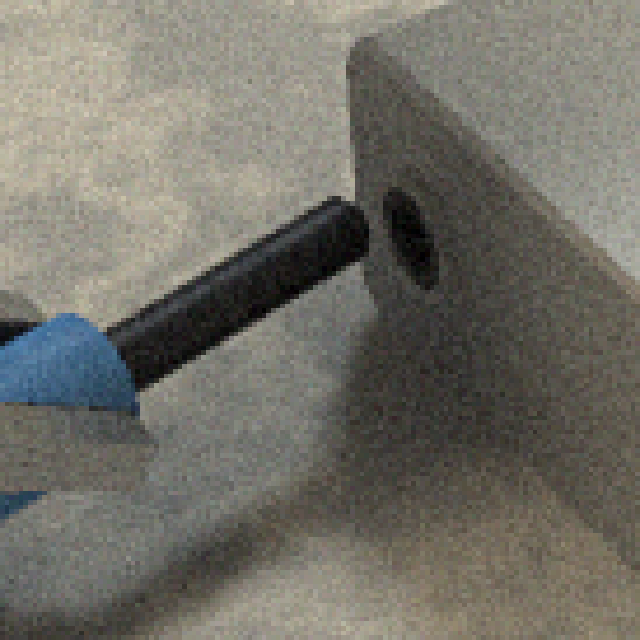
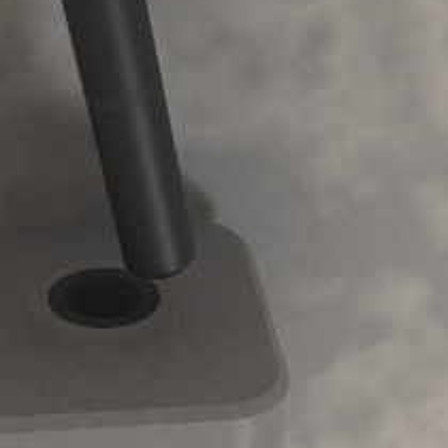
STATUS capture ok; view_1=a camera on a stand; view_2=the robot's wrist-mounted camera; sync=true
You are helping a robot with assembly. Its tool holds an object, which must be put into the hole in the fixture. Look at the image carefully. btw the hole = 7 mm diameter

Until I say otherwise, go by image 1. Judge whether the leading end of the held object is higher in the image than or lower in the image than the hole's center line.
higher
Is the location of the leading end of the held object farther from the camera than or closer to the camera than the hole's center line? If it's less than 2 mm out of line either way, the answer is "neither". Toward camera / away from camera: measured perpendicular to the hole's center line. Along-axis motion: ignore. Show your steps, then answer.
Image 1: tip at [354, 222], hole at [411, 239]
Image 2: tip at [162, 265], hole at [104, 297]
Let g be the gap along the axis, d the offset away from image 1's camera, and s the offset downward in image 1
s ≈ -3.4 mm
In image 1 it looks 4.2 mm out along the axis: 0.93 g + 0.37 d = 4.2
In image 2 it looks 5.1 mm across the axis (right is positive): 0.72 d - 0.69 s = 5.1
Solving: g = 3.0 mm, d = 3.8 mm
So: farther
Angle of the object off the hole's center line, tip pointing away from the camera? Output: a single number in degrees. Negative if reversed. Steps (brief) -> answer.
If it were straight, the object would be seen about 69° from end-on
It's seen about 60° from end-on
Its rear end leans 69 - 60 = 9° closer to the camera, so its tip points farther from the camera
So: 9
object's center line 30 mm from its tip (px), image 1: [93, 378]
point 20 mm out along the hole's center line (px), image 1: [216, 322]
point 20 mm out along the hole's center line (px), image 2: [99, 82]
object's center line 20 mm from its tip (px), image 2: [114, 50]
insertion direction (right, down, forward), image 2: [0.00, 0.77, 0.64]
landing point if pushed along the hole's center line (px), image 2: [161, 294]
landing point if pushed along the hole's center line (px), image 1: [383, 211]
